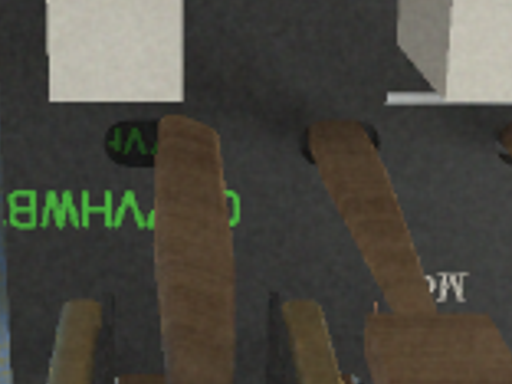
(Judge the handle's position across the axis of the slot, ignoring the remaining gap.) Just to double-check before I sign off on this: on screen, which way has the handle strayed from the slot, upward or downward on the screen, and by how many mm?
Upward, 3 mm
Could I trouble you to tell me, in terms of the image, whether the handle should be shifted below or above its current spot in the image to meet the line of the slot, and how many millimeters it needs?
Below, 3 mm
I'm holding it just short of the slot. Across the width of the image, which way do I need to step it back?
To the left.
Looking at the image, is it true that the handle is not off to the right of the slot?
No
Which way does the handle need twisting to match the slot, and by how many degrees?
Counterclockwise, 19.9°
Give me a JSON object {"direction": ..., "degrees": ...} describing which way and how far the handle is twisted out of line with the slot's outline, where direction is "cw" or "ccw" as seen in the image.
{"direction": "cw", "degrees": 19.9}
